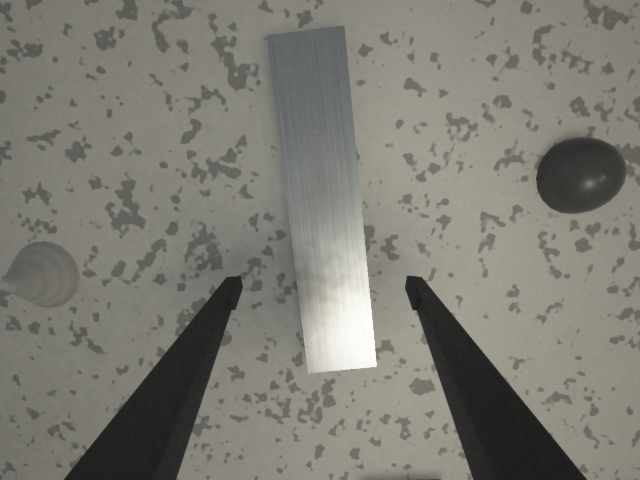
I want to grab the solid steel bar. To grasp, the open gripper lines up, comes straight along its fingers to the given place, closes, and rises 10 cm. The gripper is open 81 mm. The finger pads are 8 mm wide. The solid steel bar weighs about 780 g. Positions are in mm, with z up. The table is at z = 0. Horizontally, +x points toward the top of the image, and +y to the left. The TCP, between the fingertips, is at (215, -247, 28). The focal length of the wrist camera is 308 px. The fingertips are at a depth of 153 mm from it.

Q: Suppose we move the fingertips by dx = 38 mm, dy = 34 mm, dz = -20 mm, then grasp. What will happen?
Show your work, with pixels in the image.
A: Open fingertips: (187, 204) and (334, 203)
Their height above the table: 7 mm
Way in: a finger hits the solid steel bar at (336, 217).
Answer: A finger hits the solid steel bar on the way in.

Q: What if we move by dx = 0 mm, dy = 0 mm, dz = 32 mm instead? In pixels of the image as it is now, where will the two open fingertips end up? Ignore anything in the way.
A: (220, 301) and (427, 301)

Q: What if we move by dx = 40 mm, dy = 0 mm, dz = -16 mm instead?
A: (248, 199) and (399, 199)
